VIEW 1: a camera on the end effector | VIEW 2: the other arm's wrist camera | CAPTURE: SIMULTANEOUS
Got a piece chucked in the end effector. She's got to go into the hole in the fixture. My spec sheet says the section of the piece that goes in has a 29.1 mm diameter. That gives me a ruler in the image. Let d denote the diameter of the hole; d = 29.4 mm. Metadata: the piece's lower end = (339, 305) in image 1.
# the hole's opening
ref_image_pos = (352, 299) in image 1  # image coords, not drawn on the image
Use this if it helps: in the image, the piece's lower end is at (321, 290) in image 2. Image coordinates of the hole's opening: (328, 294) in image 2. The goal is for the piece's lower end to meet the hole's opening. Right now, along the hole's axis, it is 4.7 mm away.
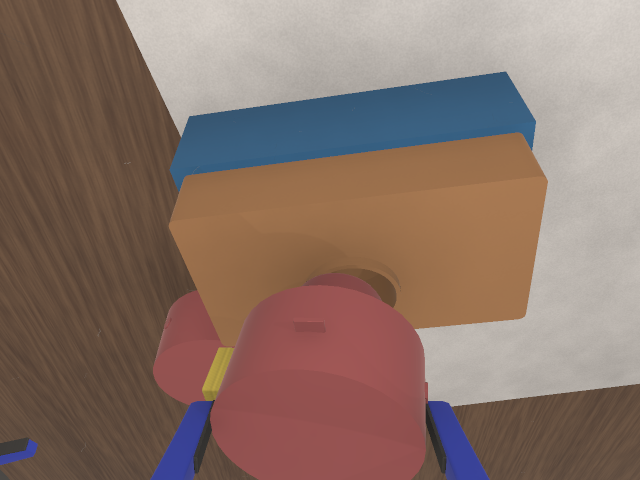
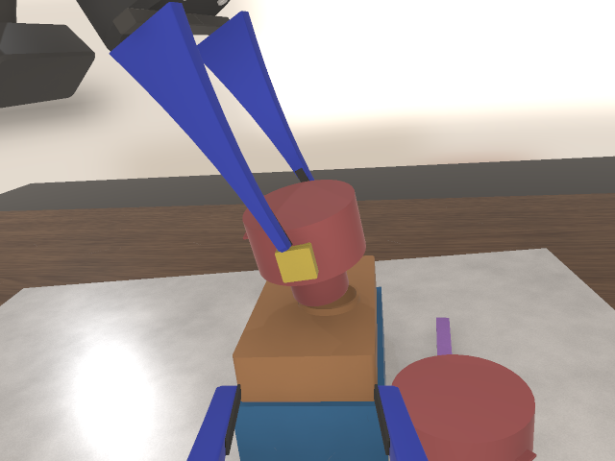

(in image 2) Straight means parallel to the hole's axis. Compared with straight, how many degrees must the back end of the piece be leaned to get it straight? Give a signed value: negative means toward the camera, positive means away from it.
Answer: +7°
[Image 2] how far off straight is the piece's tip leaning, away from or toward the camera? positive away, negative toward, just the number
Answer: +7°
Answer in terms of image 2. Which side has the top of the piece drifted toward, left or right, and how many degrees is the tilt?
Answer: Left, 8°
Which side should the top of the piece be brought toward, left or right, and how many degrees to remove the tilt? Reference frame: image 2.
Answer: Right, 8°
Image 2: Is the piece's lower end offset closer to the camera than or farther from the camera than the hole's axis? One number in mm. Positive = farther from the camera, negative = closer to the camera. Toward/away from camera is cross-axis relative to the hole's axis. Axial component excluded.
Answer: -3.8
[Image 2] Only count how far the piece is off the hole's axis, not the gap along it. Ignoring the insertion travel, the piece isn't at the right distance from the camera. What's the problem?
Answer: It's too close to the camera.
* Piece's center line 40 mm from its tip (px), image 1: (320, 410)
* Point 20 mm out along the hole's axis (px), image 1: (355, 348)
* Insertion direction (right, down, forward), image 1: [0.00, -0.67, 0.74]
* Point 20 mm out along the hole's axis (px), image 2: (324, 259)
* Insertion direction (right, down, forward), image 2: [0.10, 0.94, 0.32]
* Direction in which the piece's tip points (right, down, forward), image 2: [0.23, 0.87, 0.43]
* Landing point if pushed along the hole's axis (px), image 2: (322, 298)
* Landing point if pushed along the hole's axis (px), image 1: (338, 295)
